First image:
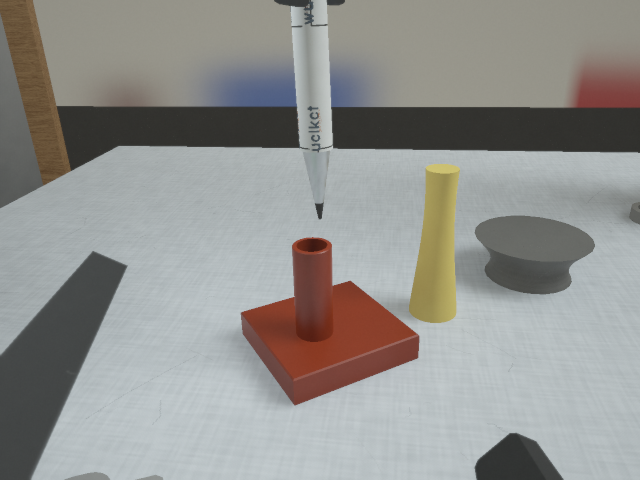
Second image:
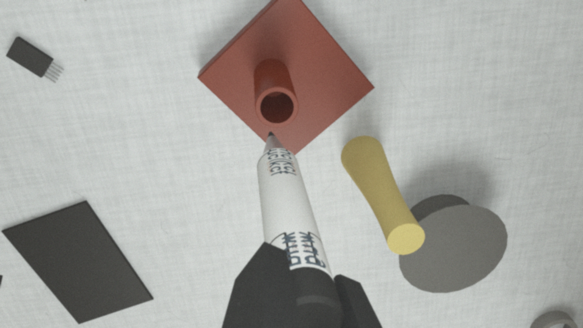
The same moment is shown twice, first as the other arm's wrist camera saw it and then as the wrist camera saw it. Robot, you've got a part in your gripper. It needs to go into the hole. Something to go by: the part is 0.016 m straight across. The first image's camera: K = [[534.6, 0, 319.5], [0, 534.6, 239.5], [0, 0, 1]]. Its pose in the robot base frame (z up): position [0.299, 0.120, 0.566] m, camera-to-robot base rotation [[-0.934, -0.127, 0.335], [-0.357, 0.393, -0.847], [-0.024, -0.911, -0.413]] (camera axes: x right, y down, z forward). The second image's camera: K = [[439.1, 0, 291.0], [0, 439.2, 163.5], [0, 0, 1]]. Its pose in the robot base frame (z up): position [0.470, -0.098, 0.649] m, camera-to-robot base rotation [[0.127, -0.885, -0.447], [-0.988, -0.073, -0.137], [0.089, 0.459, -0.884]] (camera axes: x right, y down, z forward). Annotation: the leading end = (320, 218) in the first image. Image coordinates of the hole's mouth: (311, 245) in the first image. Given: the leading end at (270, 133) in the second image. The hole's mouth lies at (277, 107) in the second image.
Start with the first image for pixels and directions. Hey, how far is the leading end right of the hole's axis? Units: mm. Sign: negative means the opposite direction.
4.7

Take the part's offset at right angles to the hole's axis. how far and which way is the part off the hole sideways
4.7 mm right

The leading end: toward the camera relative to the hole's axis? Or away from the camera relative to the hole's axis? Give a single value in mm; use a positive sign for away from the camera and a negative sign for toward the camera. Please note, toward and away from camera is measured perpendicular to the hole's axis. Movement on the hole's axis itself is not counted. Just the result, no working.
-5.4

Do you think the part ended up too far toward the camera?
Yes

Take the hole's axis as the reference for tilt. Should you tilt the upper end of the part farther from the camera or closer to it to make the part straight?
closer

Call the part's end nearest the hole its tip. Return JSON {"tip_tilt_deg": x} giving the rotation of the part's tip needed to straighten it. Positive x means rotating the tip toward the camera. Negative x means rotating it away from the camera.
{"tip_tilt_deg": -2.0}

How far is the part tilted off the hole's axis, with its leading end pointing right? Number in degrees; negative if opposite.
1.5
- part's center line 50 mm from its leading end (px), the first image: (314, 119)
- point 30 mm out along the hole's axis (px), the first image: (310, 191)
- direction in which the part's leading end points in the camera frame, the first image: [0.05, 0.92, 0.38]
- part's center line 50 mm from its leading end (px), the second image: (281, 184)
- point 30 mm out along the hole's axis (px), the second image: (281, 132)
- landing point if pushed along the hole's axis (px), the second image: (269, 119)
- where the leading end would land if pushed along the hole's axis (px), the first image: (320, 249)

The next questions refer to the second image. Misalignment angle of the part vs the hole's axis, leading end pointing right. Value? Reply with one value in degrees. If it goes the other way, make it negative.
-1.8

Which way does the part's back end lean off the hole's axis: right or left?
right
